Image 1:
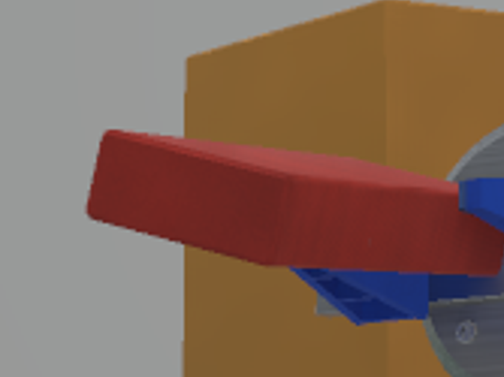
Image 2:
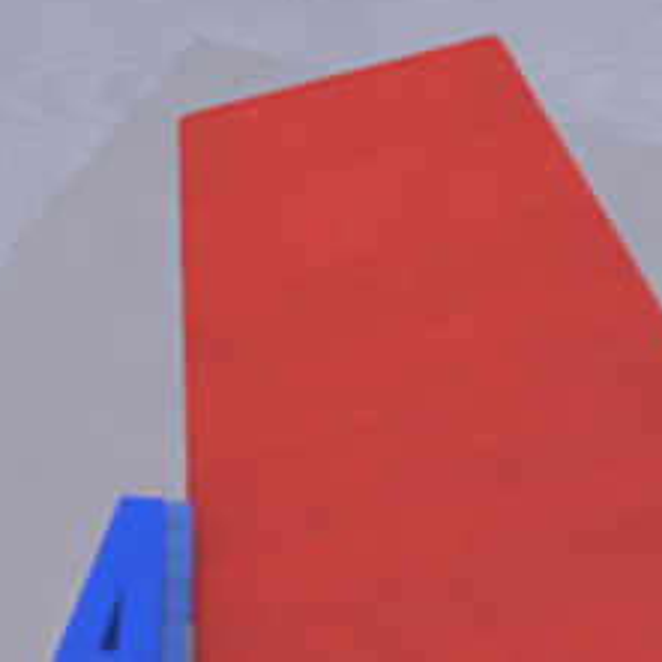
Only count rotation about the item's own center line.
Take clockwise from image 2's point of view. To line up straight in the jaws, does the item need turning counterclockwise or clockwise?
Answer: Clockwise

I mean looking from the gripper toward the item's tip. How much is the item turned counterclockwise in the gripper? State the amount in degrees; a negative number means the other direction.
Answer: 17

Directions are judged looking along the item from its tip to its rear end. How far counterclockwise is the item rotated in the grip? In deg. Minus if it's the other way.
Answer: -17
